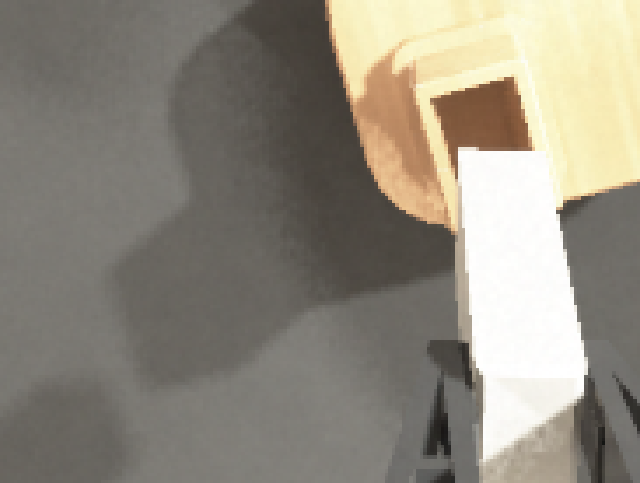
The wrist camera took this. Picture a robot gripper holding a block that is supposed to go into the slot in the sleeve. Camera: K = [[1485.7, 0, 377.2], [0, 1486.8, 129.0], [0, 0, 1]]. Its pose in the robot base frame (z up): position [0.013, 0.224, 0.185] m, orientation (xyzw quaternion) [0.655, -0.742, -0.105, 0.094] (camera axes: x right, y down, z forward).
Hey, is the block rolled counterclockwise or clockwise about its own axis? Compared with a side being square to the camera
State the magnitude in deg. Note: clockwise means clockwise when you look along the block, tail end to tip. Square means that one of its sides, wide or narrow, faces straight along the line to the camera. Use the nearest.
8.1° clockwise

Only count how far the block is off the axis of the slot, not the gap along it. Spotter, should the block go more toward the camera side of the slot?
Yes

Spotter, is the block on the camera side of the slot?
No

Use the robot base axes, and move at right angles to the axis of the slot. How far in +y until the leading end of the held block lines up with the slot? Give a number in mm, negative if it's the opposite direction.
0.0

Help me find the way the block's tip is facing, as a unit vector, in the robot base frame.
[0.19, -0.04, -0.98]

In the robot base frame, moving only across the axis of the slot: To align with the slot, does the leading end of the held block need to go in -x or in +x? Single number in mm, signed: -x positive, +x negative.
-3.5

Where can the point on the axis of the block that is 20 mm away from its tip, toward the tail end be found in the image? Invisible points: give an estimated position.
[511, 310]

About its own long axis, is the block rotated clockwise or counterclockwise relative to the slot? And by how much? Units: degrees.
15.5° clockwise

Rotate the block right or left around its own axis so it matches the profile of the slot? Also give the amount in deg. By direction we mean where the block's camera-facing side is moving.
15.5° left

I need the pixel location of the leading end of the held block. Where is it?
[498, 205]

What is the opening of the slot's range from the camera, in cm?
16.9 cm

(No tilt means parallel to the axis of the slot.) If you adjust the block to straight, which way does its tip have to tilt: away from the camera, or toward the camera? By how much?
Away from the camera, 10.5 degrees

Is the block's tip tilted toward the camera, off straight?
Yes.

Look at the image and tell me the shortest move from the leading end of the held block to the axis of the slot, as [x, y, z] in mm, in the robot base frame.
[3.5, 0.0, 0.0]

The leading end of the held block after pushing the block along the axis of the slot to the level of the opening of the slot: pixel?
[491, 177]

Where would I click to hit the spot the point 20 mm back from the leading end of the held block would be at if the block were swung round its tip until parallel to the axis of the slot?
[515, 274]

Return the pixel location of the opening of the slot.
[488, 148]

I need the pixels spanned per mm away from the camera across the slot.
8.4

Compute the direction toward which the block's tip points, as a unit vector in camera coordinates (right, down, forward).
[0.01, -0.46, 0.89]

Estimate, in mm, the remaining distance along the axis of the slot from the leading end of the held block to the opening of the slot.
9.5 mm

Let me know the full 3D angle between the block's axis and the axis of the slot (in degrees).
11.0
